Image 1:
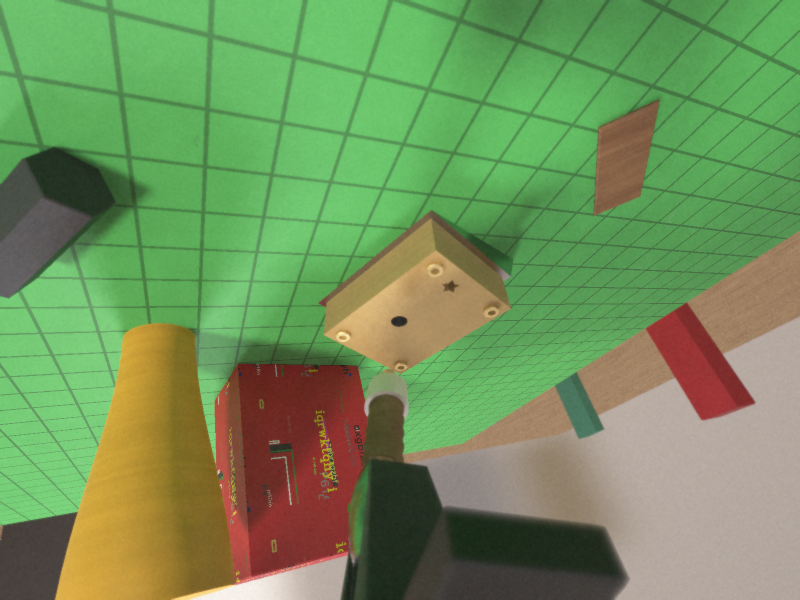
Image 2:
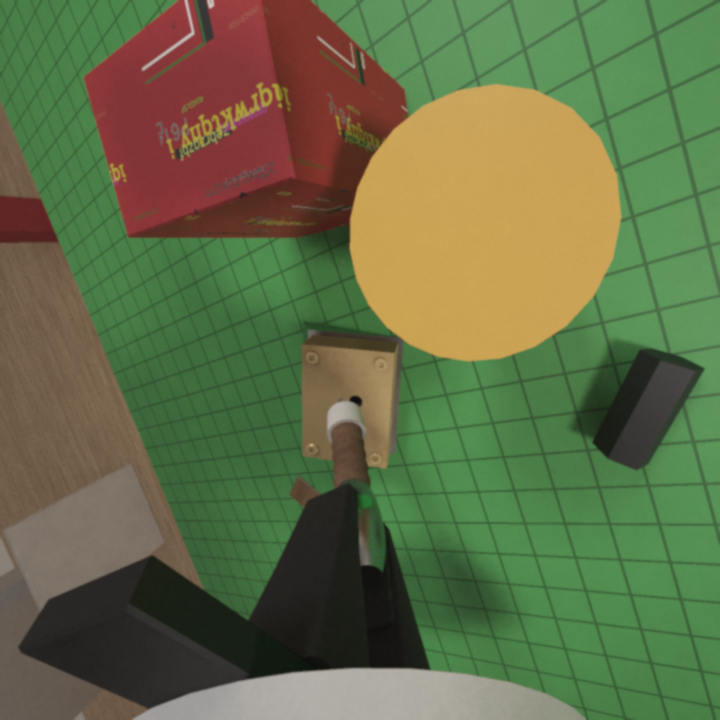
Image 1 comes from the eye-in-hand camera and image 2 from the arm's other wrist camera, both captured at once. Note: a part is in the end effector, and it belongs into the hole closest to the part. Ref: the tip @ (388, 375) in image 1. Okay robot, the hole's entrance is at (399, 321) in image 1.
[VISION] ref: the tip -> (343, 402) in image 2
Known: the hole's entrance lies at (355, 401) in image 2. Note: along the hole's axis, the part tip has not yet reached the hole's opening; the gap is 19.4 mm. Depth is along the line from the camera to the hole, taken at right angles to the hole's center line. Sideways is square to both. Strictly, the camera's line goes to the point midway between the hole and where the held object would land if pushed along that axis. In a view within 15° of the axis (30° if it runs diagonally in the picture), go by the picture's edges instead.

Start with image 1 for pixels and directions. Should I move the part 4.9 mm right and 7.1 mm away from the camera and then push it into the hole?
No. That move goes the wrong way. Swing the part's tail end 3° right and 22° away from the camera, pivoting on its tip. Shift the part 4.9 mm right and 7.1 mm toward the camera. Then slide it straight in.
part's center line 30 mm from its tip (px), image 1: (384, 434)
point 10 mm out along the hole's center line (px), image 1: (400, 342)
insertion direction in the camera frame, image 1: [-0.04, -0.73, 0.68]
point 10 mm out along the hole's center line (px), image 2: (351, 411)
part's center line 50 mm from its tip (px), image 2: (355, 508)
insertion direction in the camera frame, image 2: [0.19, -0.28, 0.94]
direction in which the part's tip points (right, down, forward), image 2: [-0.11, -0.50, 0.86]
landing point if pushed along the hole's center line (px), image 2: (352, 384)
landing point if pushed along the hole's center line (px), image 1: (387, 333)
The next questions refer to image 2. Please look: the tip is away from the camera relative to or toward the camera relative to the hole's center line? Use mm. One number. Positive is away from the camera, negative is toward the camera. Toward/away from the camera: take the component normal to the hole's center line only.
-7.1
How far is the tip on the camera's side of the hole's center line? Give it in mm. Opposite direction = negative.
7.1
